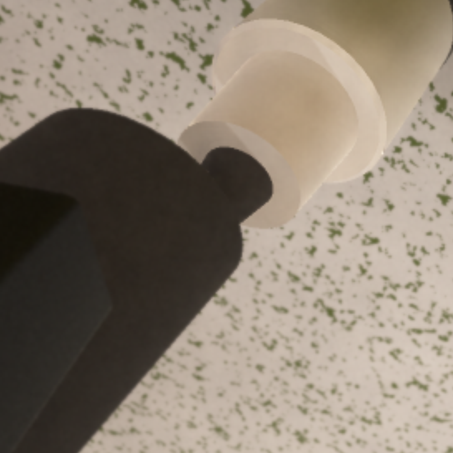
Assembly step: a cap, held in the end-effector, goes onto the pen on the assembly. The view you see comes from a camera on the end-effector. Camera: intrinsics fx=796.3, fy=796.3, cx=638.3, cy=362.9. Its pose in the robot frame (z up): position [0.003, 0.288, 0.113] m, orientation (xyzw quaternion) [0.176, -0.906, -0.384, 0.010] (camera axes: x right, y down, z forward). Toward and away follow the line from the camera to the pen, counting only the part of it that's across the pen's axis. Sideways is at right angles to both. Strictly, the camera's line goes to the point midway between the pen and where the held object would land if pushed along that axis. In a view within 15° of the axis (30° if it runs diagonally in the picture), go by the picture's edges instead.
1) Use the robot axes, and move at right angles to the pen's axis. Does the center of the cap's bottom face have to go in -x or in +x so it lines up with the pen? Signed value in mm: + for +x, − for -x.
-3.6

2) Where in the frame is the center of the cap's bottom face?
(141, 203)

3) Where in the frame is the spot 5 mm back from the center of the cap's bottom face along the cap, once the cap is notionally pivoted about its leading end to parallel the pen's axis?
(108, 237)

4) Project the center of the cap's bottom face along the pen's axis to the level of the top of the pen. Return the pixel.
(145, 199)

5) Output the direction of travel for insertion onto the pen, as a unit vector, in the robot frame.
[0.00, 0.00, -1.00]

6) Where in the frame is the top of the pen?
(190, 233)

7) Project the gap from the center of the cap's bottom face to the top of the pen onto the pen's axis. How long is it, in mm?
0.6 mm

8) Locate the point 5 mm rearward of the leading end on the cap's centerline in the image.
(105, 237)

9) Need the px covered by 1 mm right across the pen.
12.6

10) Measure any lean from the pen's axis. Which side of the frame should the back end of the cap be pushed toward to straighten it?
Right

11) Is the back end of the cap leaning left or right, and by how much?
Left, 2°

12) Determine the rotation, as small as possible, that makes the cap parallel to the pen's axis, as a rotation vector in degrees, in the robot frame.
[1, -3, 0]

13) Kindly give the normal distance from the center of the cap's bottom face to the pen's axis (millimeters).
4.3 mm
